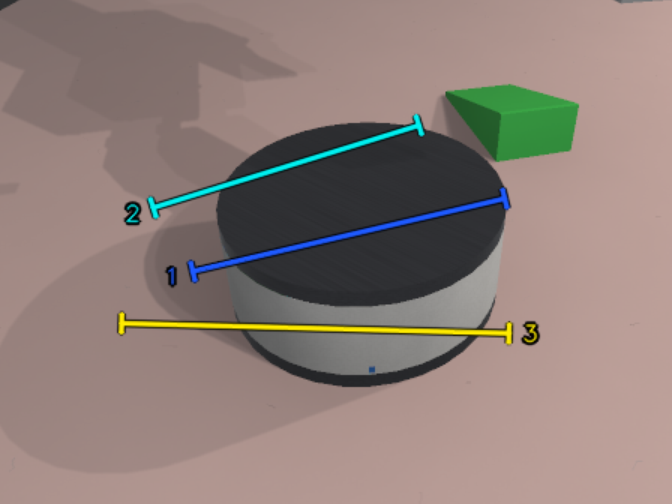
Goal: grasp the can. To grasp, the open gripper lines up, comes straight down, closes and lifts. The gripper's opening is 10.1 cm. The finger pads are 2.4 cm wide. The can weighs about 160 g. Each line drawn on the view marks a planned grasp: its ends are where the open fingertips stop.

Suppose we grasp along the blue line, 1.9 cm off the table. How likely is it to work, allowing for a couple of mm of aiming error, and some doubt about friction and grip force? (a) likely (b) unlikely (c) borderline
a
